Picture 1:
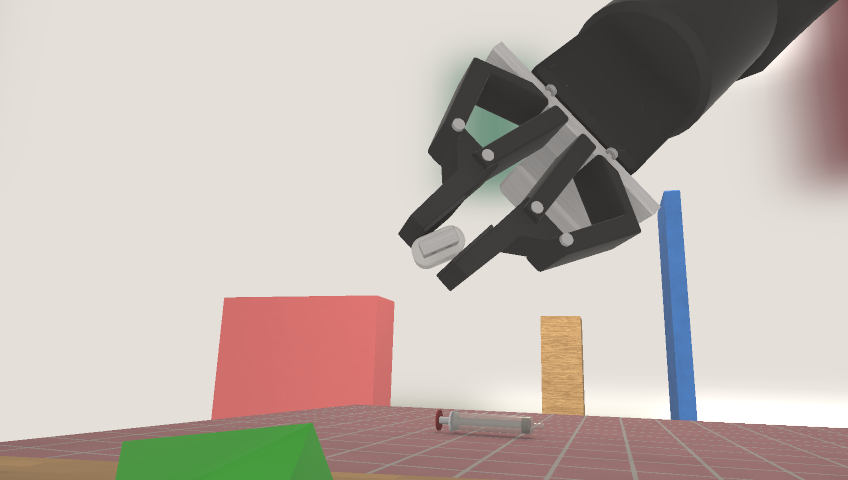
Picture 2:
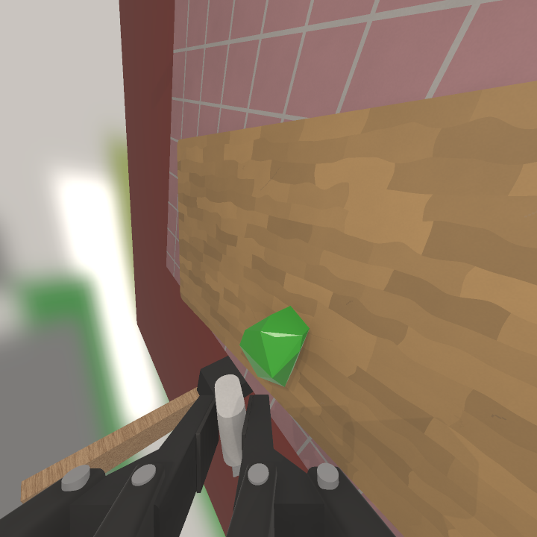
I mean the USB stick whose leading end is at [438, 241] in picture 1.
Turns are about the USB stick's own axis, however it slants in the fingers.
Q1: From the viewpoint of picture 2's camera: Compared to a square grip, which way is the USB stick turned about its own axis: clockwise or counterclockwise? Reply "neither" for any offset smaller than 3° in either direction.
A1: Counterclockwise
